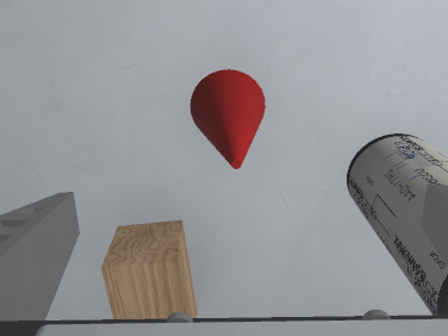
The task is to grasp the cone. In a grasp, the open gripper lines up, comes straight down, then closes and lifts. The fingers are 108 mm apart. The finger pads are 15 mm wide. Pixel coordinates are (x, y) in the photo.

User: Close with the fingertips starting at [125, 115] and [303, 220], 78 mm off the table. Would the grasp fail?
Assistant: Yes
